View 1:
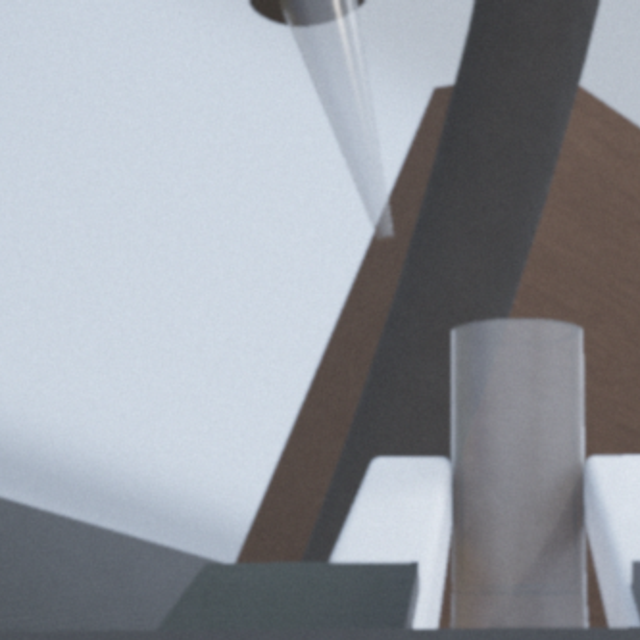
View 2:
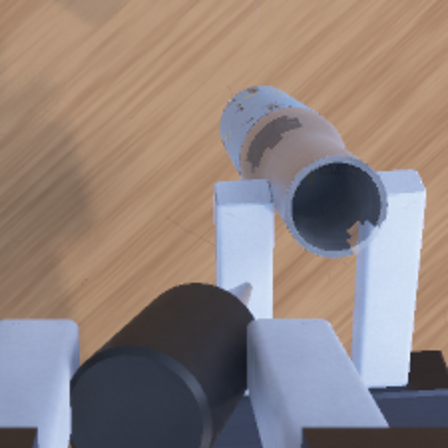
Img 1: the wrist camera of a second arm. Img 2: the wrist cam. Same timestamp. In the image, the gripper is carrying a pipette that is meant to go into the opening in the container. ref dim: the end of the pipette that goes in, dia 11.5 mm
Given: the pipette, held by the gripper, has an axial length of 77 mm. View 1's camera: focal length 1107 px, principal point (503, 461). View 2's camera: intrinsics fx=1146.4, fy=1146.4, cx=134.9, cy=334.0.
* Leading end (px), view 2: (246, 287)
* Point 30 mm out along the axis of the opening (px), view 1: (515, 145)
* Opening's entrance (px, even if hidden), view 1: (516, 332)
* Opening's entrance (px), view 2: (336, 207)
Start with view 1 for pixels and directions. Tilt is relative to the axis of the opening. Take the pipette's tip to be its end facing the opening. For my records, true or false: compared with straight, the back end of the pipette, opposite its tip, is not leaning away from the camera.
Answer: False
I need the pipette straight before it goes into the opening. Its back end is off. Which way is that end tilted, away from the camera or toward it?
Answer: Away from the camera.
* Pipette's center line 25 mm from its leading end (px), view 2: (219, 320)
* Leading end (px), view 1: (385, 238)
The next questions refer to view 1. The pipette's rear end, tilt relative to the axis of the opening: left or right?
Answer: Left
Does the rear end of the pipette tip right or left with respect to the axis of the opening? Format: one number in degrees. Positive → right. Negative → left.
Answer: -15
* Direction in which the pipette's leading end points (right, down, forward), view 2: [0.28, -0.26, 0.92]
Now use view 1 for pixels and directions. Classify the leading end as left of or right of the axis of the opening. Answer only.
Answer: Left
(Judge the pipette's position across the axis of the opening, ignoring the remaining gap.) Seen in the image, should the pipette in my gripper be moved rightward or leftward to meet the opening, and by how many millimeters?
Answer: Rightward, 19.6 mm
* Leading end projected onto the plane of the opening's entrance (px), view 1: (385, 316)
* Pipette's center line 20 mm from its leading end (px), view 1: (350, 111)
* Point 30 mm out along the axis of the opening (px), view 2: (363, 236)
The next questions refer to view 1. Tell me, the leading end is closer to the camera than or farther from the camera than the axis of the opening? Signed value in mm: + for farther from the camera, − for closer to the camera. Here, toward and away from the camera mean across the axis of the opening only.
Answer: -11.5
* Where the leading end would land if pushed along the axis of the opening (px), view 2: (241, 274)
